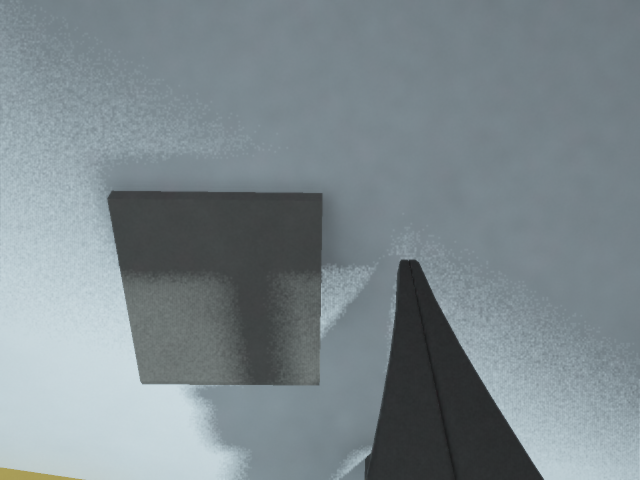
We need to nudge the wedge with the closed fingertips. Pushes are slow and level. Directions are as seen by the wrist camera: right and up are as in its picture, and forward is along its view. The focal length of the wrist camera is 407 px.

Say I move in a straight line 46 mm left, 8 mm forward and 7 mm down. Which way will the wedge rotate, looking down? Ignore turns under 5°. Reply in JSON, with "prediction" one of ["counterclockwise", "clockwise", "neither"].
{"prediction": "counterclockwise"}

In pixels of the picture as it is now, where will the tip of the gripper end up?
(231, 290)
